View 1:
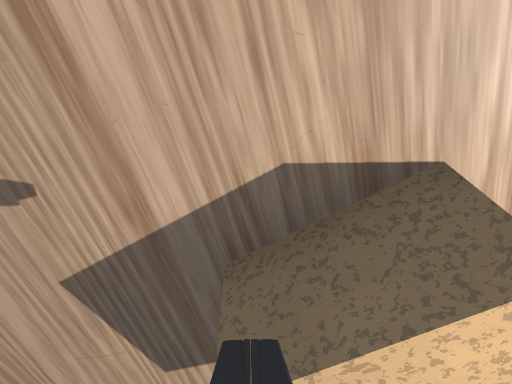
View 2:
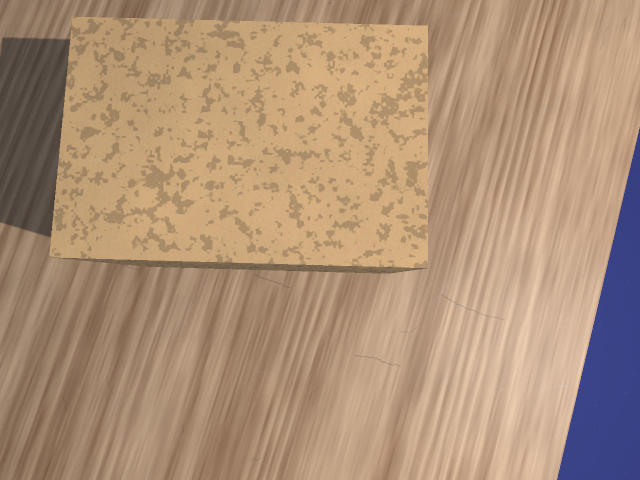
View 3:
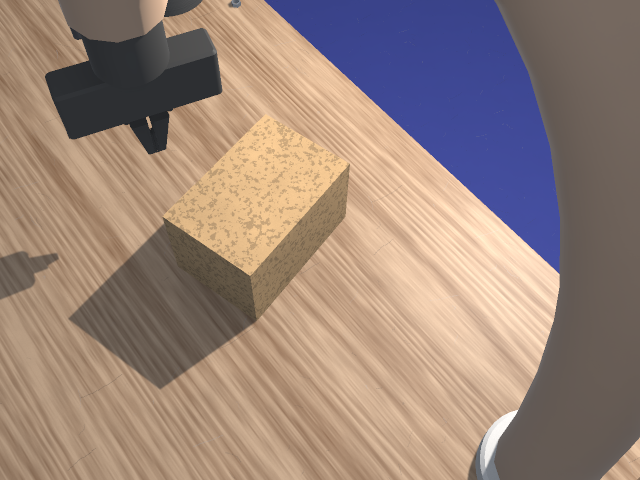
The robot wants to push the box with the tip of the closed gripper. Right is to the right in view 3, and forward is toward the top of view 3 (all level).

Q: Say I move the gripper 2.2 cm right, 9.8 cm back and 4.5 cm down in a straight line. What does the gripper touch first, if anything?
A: The box
